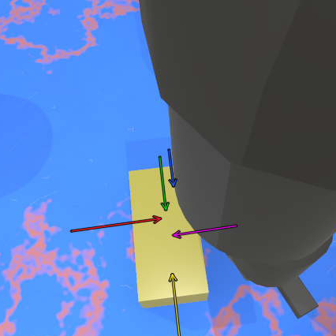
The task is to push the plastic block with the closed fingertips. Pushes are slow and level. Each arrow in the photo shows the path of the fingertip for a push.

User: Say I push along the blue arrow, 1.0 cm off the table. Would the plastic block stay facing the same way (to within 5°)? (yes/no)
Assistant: yes
